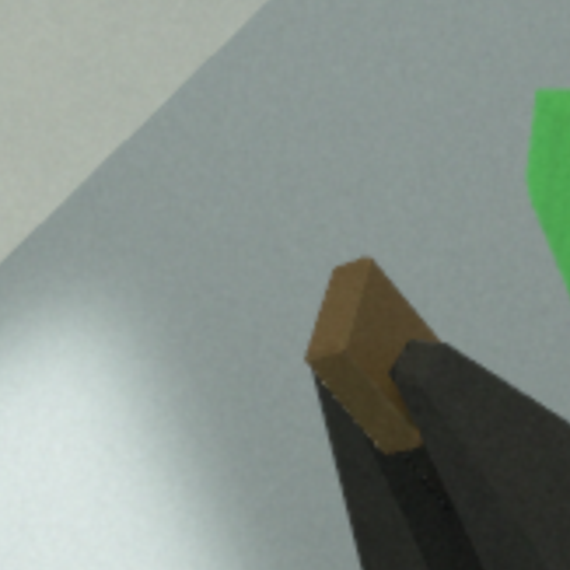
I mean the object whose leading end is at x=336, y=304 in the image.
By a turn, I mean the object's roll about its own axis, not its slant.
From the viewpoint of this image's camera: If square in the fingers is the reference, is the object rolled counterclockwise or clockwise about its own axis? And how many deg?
22° counterclockwise

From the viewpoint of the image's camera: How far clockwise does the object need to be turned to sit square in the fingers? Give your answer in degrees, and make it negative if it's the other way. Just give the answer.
22

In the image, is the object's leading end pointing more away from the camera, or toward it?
Toward
